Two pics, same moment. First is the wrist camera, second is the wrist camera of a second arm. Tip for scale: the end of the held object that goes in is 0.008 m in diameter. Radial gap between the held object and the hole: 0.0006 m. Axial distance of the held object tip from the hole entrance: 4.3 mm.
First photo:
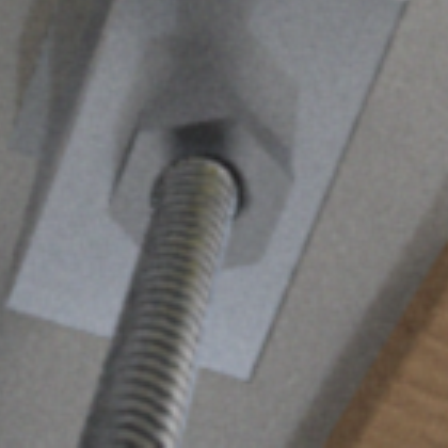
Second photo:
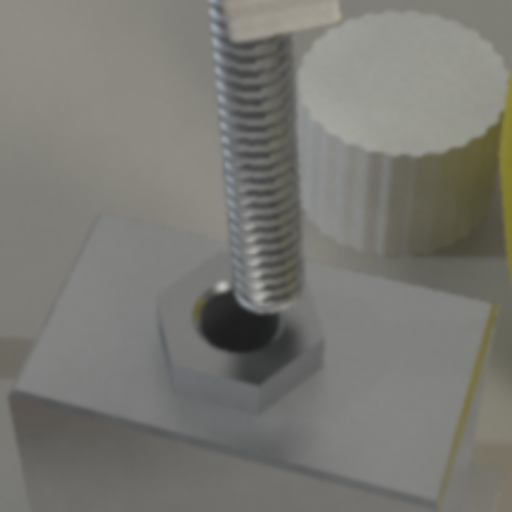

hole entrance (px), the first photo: x=200, y=198
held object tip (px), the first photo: x=199, y=190
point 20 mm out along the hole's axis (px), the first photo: x=193, y=315
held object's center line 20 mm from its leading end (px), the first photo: x=163, y=320
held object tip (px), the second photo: x=269, y=290
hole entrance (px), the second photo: x=239, y=316
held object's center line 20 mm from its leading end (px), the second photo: x=259, y=148
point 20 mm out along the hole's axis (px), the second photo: x=237, y=194
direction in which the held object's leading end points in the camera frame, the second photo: [0.11, 0.72, 0.69]
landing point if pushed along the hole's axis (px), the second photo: x=269, y=315
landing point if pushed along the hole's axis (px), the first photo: x=200, y=168

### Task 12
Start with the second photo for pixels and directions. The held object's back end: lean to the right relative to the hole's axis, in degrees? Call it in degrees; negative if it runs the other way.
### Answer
-3

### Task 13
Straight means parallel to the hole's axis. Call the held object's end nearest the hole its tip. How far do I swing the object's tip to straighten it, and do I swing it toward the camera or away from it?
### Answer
7°, away from the camera

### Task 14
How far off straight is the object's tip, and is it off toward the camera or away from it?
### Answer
7°, toward the camera
